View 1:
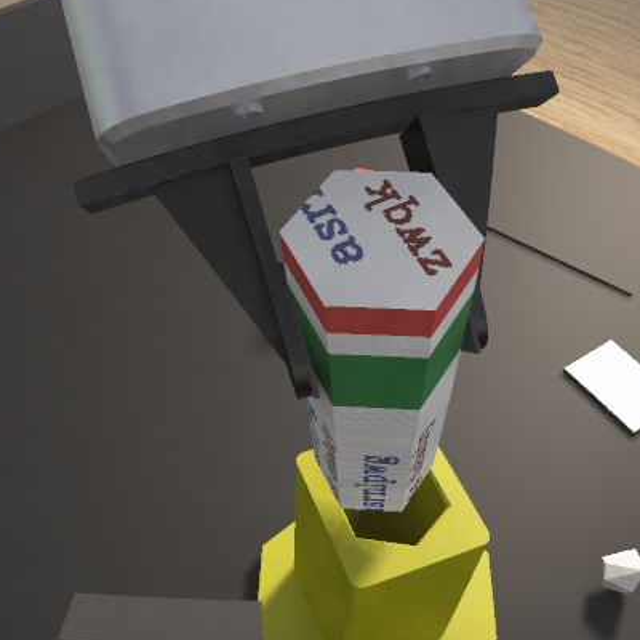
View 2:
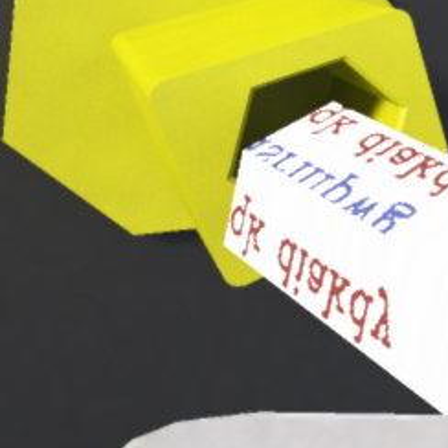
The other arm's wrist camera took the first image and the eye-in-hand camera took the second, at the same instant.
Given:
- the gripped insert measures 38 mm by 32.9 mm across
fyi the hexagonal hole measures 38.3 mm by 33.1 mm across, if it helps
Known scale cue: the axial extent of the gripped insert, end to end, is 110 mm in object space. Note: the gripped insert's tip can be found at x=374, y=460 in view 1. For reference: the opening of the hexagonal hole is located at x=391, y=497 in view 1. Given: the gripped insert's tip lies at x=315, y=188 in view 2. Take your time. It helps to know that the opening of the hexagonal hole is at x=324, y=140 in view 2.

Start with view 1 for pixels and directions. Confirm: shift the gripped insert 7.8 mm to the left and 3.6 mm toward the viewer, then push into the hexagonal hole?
Not yet. That move goes the wrong way. Swing the gripped insert's back end 15 degrees away from the viewer, pivoting on its tip. Twist it 4 degrees clockwise, as seen from its back end. Move the gripped insert 7.8 mm to the right and 3.6 mm toward the viewer. Then push it straight in.
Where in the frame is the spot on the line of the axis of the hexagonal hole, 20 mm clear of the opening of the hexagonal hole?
x=399, y=461
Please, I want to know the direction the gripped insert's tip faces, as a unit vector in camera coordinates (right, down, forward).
[0.13, 0.44, 0.89]
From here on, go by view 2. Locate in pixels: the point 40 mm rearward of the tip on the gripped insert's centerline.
x=438, y=261
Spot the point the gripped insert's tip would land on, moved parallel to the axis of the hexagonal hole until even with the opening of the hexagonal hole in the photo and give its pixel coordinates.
x=297, y=171
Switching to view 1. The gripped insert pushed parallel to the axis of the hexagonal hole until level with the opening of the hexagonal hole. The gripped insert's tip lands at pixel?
x=370, y=484
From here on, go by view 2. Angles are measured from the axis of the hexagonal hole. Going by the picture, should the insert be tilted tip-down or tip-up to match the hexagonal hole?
tip-down
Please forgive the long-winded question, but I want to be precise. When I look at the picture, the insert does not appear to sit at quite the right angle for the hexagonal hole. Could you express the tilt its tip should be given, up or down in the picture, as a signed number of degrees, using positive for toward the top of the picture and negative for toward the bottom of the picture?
-7°
